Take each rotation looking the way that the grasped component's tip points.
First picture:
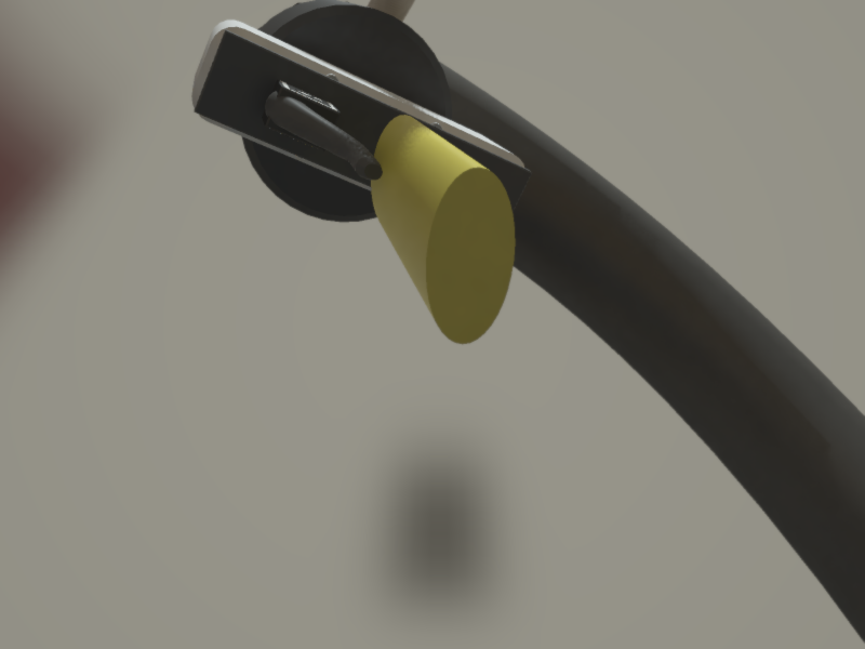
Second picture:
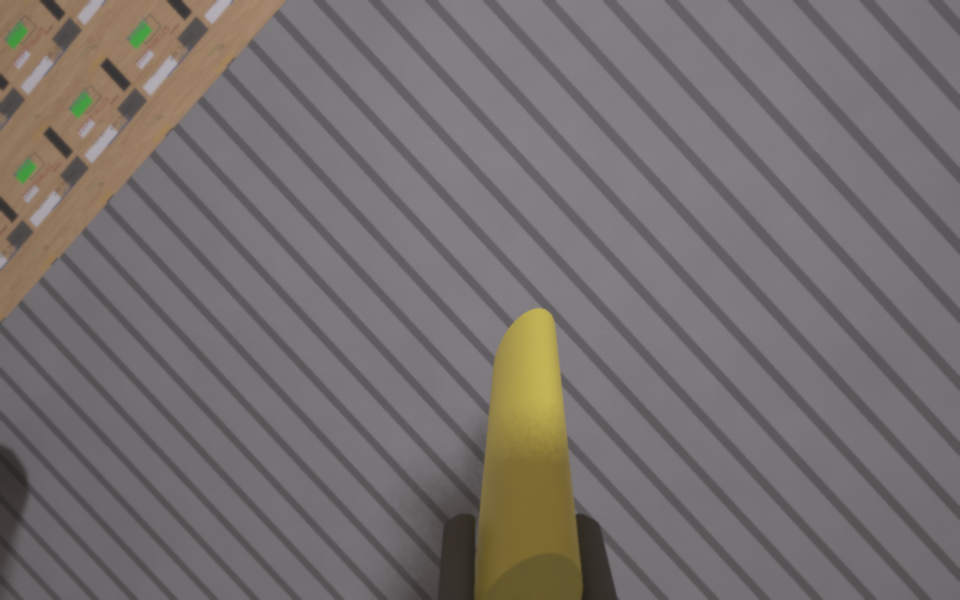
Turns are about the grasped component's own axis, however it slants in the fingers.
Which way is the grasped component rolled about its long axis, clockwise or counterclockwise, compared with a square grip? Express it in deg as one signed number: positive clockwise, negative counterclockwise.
21
